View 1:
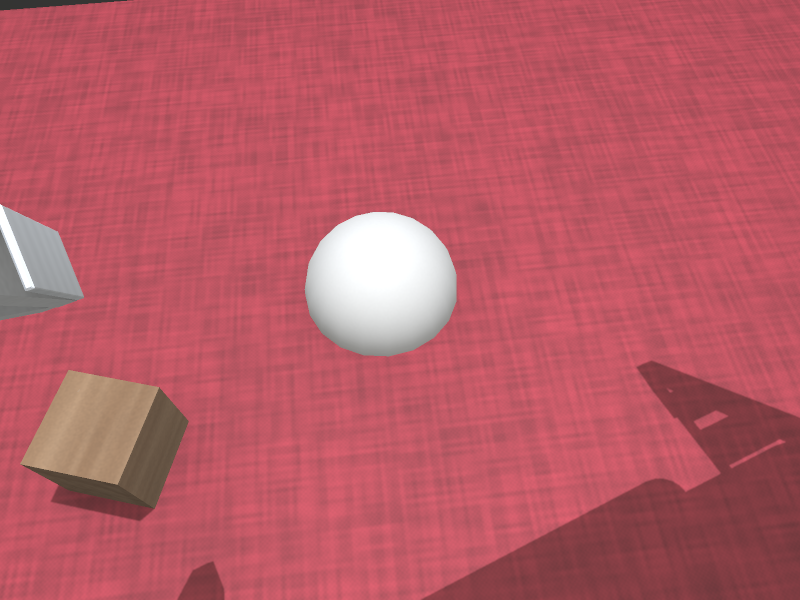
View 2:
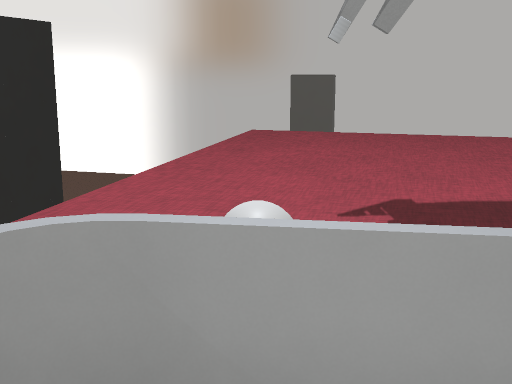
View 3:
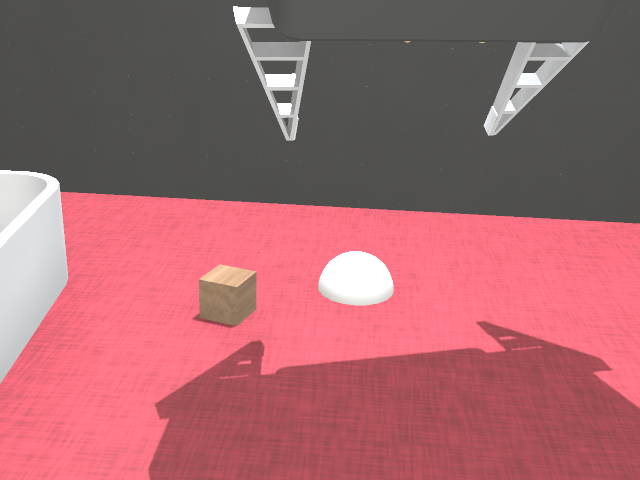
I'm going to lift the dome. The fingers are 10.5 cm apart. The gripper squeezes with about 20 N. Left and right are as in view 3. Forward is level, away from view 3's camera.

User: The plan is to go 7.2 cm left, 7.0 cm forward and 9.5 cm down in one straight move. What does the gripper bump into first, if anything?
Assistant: Nothing
